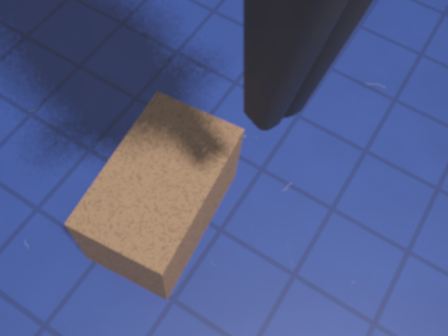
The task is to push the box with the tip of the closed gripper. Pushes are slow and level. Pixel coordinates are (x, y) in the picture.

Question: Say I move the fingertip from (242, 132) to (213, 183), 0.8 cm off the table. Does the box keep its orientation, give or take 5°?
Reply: No
